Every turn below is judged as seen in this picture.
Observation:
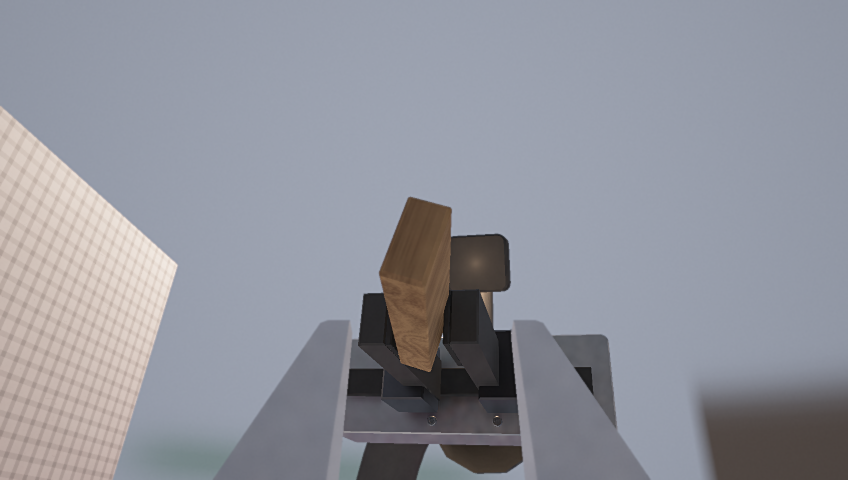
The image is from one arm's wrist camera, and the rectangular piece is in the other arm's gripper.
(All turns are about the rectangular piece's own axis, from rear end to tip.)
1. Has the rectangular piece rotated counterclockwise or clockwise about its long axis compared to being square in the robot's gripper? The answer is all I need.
Clockwise
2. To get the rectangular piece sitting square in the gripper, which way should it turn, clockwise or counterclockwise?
Counterclockwise
